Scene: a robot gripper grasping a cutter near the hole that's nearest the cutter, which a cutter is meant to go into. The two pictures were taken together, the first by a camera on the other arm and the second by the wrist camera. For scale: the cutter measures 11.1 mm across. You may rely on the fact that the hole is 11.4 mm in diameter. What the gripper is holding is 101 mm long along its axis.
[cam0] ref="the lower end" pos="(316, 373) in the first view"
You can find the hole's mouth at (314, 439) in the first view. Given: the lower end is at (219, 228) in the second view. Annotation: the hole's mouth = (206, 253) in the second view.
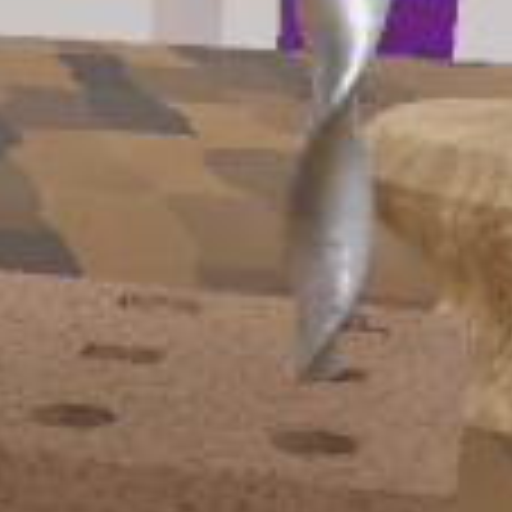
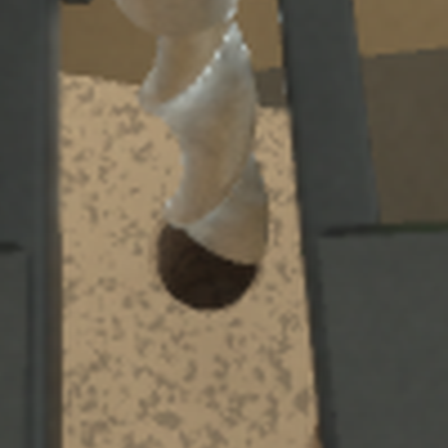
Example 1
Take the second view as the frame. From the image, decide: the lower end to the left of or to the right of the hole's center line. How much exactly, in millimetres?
Right, 1.8 mm

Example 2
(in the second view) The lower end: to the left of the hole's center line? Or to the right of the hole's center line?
Right

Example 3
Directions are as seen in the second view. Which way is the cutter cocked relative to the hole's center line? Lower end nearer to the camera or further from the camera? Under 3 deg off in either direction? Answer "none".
none
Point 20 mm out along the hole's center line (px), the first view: (325, 278)
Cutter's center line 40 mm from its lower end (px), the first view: (339, 26)
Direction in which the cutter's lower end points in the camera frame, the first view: [-0.08, 0.92, 0.38]
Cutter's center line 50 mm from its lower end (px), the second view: (182, 9)
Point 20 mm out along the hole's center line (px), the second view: (193, 181)
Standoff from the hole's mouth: 8.9 mm
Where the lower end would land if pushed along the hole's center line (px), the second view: (224, 258)
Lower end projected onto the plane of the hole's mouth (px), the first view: (311, 443)
